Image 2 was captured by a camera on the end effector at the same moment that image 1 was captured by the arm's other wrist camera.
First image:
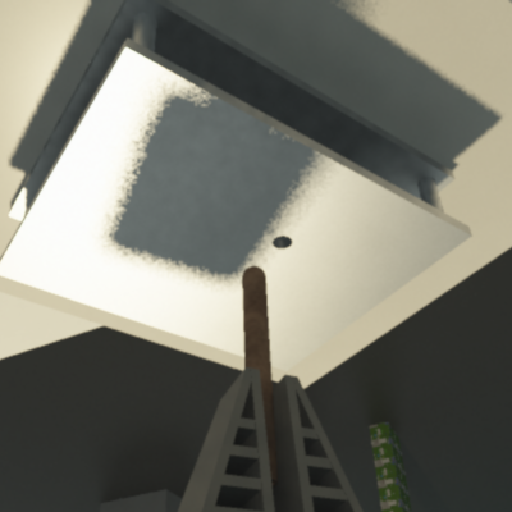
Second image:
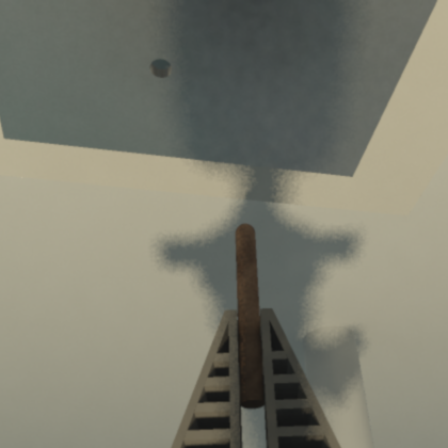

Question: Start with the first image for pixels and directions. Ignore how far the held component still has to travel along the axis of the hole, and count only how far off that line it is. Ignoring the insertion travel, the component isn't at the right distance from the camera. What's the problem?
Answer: It's too close to the camera.
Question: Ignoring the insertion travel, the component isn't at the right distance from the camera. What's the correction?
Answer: Move it farther from the camera.
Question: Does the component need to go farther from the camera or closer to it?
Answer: Farther from the camera, by 28.2 mm.
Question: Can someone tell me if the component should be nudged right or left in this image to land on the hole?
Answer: It should be nudged right.
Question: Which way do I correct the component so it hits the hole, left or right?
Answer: right
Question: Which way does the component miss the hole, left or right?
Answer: left
